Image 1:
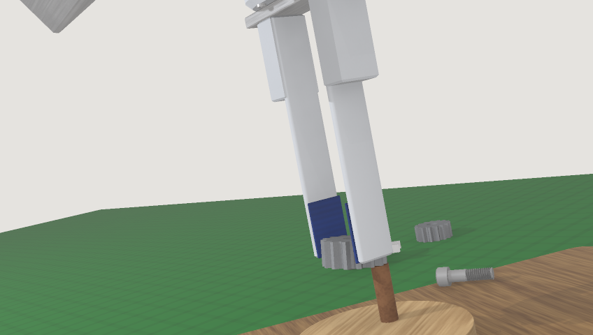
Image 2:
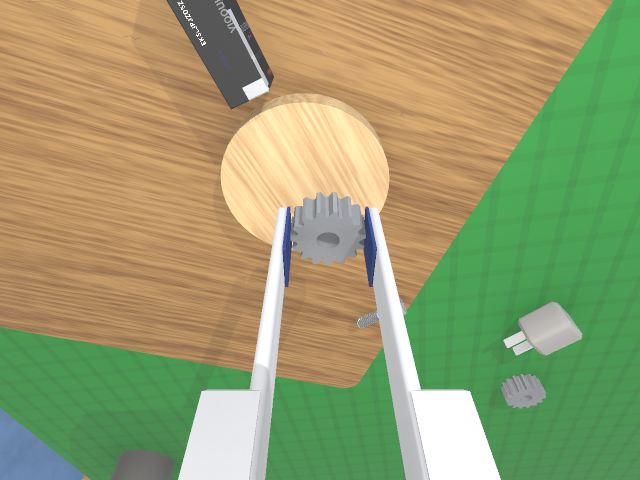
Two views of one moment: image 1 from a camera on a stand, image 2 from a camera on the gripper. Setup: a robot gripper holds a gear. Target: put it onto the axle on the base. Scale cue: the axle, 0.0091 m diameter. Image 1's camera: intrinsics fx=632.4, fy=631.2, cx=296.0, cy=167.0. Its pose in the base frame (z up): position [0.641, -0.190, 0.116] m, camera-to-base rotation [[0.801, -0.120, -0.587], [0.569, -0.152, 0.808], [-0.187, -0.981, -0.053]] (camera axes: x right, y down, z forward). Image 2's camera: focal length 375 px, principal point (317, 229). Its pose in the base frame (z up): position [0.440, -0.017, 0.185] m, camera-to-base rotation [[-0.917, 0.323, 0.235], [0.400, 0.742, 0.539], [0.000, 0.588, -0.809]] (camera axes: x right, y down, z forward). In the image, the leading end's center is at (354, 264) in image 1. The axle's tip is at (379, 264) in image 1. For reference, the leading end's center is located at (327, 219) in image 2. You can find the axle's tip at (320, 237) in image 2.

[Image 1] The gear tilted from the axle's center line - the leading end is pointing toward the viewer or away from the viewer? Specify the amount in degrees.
Toward, 3.9°
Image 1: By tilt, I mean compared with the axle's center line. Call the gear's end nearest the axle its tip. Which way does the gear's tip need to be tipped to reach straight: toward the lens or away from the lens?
Away from the lens, by 3.9°.
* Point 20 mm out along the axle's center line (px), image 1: (372, 225)
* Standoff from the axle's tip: 3.2 mm
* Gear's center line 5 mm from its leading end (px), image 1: (353, 254)
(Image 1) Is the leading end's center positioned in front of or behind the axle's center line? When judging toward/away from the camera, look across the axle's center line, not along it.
In front
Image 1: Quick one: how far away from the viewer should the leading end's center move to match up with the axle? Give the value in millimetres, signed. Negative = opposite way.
4.5
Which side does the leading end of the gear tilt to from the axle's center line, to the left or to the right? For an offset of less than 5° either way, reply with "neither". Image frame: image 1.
Left
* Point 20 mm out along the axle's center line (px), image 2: (320, 265)
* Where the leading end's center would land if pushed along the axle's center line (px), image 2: (327, 215)
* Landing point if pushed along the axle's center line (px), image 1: (355, 270)
